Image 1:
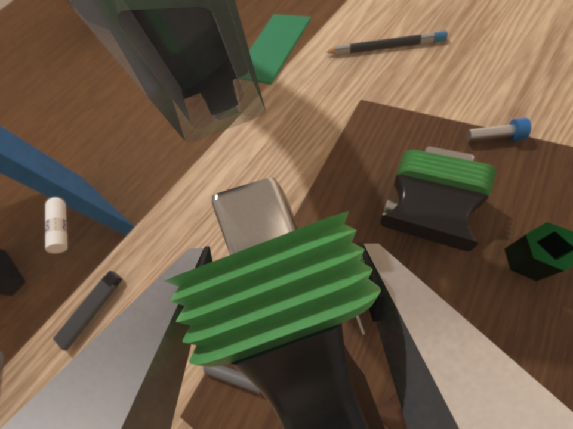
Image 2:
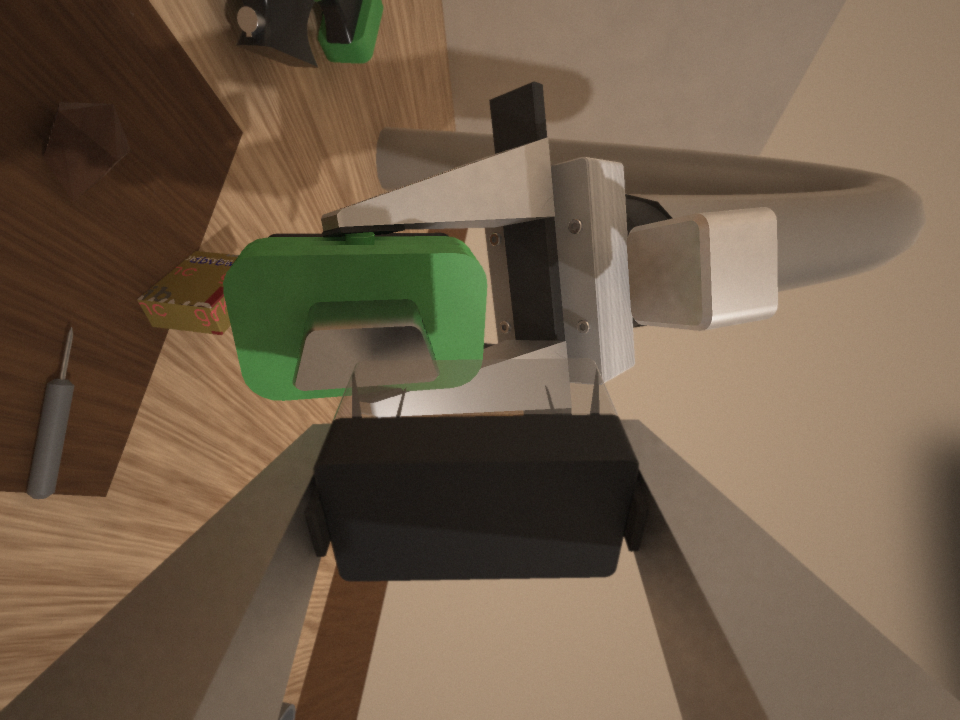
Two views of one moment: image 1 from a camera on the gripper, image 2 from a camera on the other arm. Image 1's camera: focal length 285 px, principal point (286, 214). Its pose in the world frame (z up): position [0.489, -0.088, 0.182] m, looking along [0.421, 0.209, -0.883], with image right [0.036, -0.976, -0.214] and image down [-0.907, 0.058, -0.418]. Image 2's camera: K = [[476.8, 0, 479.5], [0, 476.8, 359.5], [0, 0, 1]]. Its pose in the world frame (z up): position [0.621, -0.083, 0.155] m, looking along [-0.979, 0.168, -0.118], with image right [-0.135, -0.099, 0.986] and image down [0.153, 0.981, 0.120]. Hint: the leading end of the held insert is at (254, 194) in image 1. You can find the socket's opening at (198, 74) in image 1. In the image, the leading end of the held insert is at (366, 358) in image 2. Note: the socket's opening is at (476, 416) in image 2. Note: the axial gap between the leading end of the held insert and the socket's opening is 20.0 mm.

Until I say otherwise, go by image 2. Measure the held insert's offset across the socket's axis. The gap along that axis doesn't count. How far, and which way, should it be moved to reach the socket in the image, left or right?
23 mm right
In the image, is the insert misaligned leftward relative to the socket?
Yes
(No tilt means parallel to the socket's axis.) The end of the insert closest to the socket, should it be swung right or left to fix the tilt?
It should be swung left.
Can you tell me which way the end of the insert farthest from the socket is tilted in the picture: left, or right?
Left
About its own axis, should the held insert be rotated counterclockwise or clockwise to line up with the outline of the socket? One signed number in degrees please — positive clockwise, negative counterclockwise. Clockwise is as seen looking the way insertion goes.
+3
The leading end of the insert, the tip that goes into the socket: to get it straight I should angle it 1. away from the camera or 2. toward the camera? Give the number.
1
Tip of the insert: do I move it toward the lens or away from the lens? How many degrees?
Away from the lens, 3°
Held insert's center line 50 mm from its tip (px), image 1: (323, 380)
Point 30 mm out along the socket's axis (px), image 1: (241, 198)
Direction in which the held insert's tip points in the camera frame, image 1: [-0.35, -0.93, 0.11]
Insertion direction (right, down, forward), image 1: [-0.35, -0.89, 0.30]
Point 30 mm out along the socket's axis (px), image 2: (475, 337)
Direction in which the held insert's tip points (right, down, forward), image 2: [0.22, 0.49, -0.85]
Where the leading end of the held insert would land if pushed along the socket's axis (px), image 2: (345, 415)
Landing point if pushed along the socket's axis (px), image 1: (232, 134)
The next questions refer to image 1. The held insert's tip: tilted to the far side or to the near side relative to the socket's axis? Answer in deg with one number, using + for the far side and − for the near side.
-12
